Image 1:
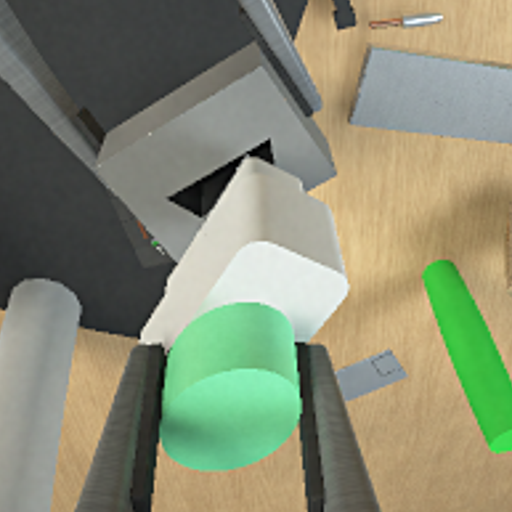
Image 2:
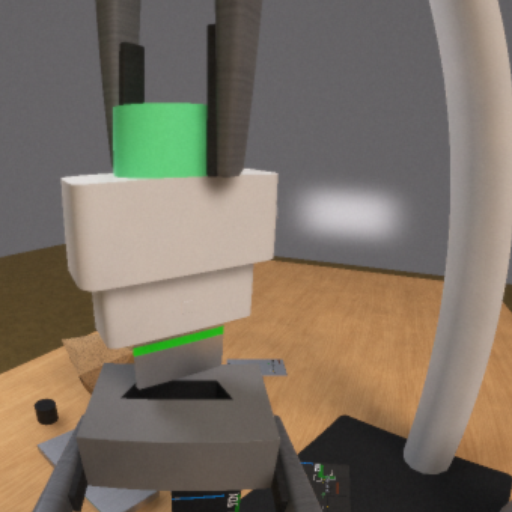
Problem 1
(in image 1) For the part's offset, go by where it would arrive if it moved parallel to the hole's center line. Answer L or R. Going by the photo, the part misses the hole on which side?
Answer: R

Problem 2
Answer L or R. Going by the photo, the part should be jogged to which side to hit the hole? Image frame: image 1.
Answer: L

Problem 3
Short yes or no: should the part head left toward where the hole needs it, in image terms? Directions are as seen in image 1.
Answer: Yes

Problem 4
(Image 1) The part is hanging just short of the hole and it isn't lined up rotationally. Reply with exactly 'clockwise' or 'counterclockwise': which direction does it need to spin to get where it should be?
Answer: clockwise

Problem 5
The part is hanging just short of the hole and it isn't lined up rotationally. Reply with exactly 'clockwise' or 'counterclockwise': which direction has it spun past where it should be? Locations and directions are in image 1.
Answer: counterclockwise

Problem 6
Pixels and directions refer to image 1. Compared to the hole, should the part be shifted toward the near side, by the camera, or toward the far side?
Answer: Toward the near side, 2 mm.

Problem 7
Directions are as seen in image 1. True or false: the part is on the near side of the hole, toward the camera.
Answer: False

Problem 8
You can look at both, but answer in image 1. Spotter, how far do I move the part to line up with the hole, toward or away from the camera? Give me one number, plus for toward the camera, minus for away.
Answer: +2 mm
